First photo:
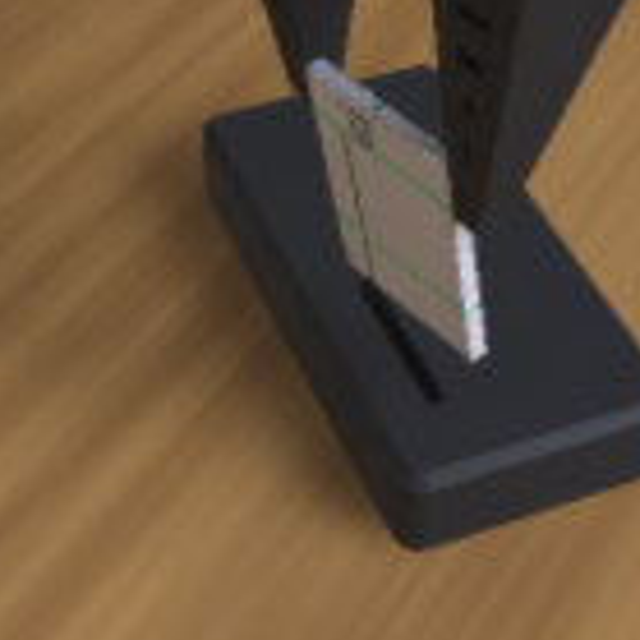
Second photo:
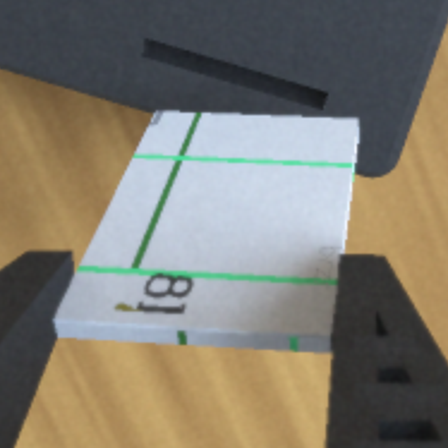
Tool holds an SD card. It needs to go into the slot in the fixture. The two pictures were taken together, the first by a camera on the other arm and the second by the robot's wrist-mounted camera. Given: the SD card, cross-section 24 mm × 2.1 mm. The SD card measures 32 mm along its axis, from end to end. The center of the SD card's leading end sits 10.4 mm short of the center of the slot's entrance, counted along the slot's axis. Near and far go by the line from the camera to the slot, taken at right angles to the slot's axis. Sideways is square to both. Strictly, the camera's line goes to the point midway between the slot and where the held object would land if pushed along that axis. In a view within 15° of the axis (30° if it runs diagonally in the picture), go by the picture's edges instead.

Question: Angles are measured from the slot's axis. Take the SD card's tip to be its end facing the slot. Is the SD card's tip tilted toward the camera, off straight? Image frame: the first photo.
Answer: No.
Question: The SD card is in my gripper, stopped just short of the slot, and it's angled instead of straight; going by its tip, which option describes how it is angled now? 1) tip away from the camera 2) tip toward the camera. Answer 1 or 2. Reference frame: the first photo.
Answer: 1
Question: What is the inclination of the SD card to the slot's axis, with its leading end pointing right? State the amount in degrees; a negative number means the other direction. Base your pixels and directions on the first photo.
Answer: 8
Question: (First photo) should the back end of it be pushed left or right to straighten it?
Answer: right
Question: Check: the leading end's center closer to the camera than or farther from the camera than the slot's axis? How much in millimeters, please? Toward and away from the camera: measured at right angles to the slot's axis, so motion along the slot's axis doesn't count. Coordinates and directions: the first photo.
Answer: Closer, 4.3 mm
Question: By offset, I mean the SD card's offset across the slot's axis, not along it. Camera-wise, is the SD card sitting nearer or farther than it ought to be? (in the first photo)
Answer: nearer
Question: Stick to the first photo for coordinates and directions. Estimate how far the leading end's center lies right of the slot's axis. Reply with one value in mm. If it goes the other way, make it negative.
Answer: 1.7
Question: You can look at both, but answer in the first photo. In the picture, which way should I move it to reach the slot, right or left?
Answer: left
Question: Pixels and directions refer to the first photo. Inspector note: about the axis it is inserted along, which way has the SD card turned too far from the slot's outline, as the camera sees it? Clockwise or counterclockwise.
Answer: counterclockwise
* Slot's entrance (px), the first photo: x=399, y=339
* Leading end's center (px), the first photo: x=414, y=305
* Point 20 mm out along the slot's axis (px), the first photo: x=404, y=223
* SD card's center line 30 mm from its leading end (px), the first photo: x=383, y=124
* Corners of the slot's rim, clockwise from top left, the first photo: x=354, y=282, x=372, y=277, x=447, y=399, x=428, y=405
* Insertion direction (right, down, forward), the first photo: [-0.02, 0.62, 0.79]
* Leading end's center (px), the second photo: x=257, y=121
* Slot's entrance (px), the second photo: x=234, y=74
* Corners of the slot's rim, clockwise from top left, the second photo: x=144, y=37, x=328, y=92, x=323, y=110, x=140, y=56
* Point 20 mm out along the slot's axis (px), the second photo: x=202, y=145
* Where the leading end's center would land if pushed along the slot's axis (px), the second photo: x=268, y=86
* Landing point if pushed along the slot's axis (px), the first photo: x=412, y=363
